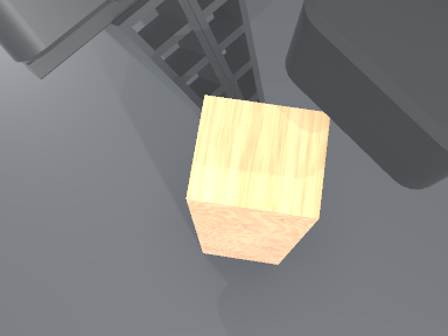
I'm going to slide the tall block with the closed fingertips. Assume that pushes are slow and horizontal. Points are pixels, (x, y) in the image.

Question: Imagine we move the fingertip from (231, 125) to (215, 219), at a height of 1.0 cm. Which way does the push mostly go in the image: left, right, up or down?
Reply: down

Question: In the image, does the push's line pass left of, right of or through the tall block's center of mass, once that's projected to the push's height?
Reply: Left of it

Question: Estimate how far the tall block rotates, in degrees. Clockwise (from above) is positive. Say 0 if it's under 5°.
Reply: -35
